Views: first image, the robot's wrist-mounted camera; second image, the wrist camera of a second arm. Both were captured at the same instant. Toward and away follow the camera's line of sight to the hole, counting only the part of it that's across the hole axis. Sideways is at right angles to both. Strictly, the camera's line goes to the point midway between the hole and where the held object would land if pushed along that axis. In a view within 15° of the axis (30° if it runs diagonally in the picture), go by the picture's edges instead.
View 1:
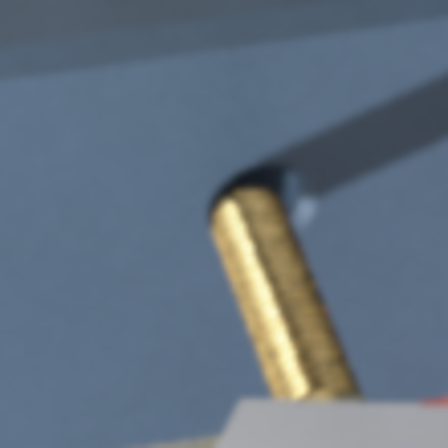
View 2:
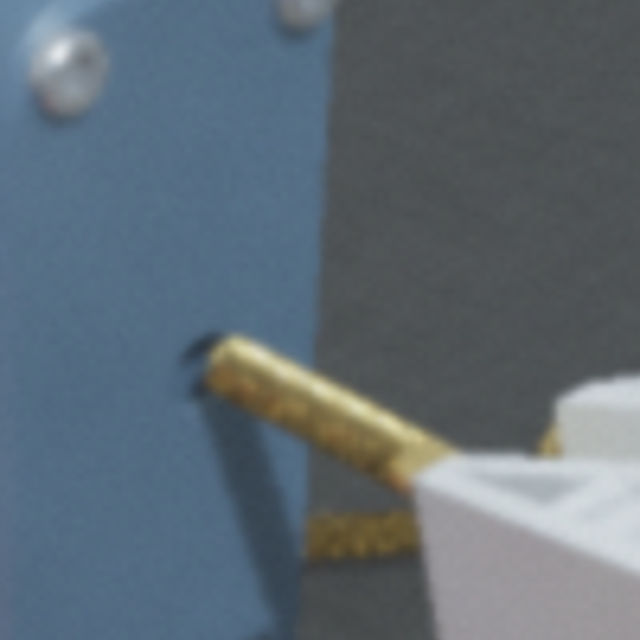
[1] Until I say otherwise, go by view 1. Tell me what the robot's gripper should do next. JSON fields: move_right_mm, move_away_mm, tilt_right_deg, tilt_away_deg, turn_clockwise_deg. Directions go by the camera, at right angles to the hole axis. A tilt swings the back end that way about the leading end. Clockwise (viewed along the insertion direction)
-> {"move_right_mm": 1.1, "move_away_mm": 1.1, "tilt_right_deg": -1, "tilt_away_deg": 1, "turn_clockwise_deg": 0}
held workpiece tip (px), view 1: [248, 218]
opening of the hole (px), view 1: [262, 207]
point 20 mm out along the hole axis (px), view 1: [339, 410]
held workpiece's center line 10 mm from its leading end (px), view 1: [285, 314]
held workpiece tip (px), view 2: [227, 366]
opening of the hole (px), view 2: [203, 374]
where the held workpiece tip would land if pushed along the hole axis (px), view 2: [211, 356]
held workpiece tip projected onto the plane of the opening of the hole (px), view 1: [242, 200]
